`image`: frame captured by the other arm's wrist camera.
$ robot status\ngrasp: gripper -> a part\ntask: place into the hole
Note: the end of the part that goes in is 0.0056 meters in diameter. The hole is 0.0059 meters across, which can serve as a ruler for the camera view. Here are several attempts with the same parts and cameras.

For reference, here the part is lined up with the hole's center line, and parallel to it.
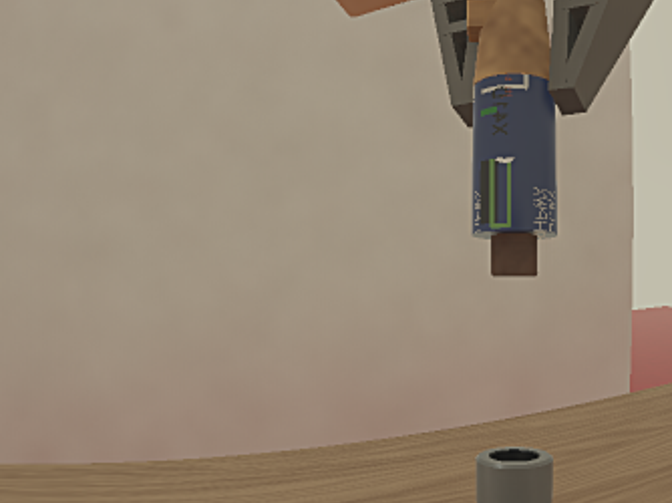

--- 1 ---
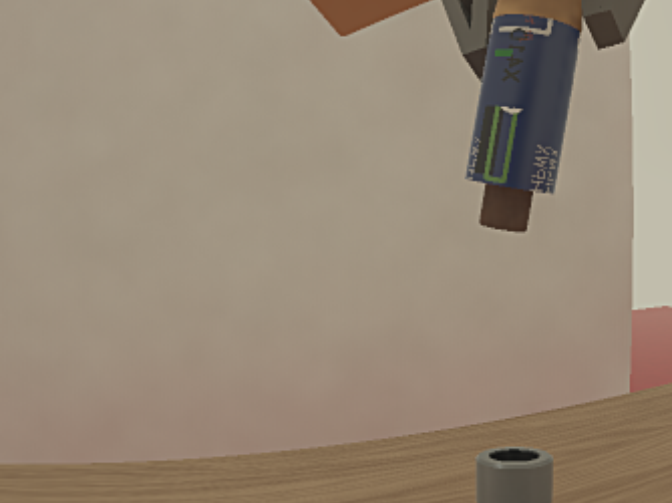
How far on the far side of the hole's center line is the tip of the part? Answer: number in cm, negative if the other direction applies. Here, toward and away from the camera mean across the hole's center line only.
-0.33
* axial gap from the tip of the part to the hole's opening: 2.74 cm

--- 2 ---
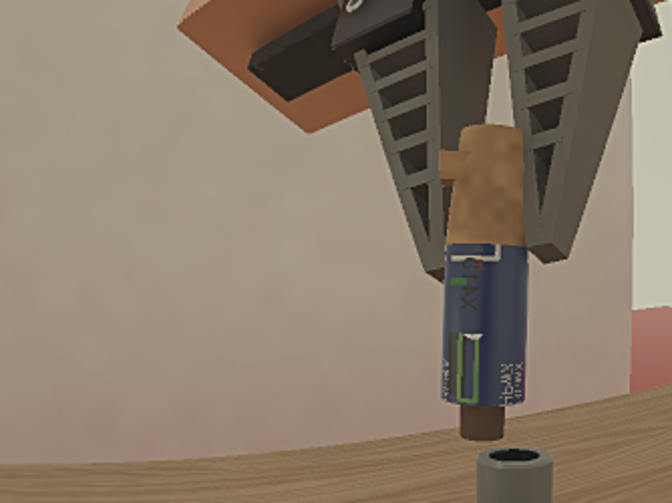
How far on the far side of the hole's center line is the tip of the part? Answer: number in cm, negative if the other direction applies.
0.21
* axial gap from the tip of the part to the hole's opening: 0.19 cm

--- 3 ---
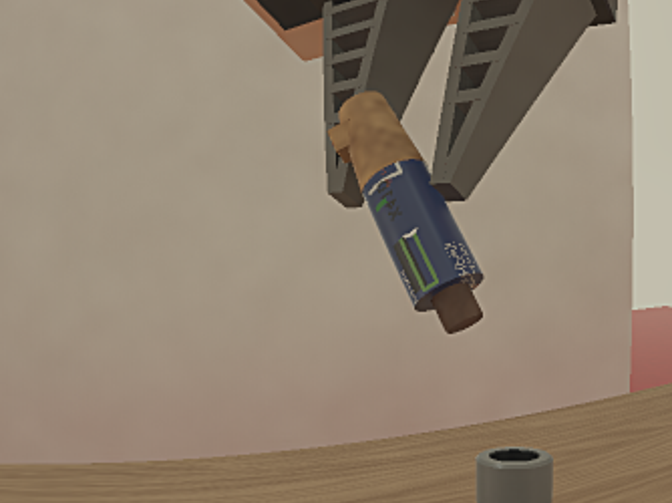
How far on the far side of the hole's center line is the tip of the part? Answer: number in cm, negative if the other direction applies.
0.77
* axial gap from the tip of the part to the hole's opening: 1.59 cm
